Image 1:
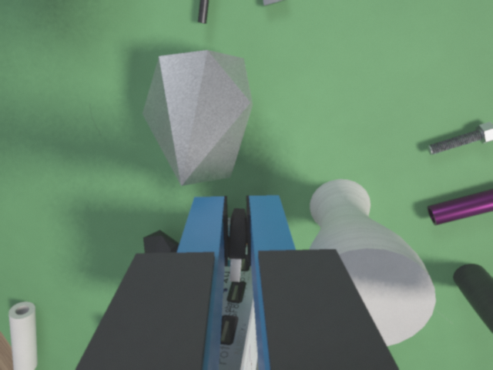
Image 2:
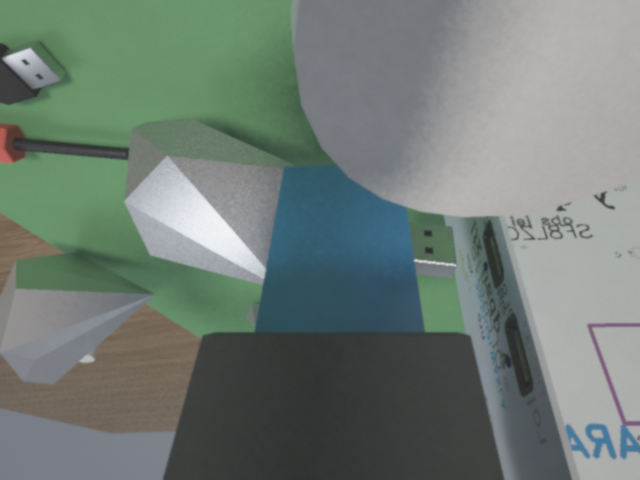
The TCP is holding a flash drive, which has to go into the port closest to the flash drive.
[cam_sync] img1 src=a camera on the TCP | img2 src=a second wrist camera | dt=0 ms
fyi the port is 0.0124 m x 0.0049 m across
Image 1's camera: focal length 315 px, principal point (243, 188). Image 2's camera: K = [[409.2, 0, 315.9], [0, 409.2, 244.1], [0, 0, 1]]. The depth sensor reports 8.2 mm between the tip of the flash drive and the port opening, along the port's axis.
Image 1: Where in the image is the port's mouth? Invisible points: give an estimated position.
(236, 291)

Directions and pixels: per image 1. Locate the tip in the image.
(234, 274)

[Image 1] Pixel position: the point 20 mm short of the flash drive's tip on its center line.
(237, 234)

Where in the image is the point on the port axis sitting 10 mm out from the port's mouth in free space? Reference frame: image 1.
(236, 273)

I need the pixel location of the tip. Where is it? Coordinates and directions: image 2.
(452, 251)

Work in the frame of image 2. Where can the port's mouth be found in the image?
(492, 253)

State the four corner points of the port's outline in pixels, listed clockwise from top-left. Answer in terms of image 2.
(489, 224), (502, 273), (495, 284), (484, 236)

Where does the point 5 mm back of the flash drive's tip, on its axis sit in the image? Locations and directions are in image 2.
(429, 249)

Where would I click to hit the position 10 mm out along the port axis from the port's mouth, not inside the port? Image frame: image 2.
(445, 255)

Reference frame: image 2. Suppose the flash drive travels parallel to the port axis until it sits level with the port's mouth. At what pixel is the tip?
(490, 250)

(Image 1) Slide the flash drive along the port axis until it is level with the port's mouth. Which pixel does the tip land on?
(235, 288)

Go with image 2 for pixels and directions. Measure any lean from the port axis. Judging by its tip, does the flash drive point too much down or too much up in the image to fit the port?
down

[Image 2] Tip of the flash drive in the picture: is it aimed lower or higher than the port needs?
lower

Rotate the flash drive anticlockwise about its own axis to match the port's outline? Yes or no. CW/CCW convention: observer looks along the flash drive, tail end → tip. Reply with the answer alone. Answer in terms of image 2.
no

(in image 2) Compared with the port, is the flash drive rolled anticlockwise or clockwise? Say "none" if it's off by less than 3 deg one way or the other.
anticlockwise

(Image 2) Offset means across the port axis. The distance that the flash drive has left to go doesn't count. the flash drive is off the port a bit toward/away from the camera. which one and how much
away, 1.7 mm

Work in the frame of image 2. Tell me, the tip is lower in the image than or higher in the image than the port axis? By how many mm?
higher, 0.8 mm

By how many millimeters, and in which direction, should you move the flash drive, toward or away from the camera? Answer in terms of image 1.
1.7 mm toward the camera

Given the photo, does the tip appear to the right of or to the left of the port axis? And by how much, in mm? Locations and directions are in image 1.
left, 0.7 mm

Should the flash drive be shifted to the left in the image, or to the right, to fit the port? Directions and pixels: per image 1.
It should be shifted to the right.
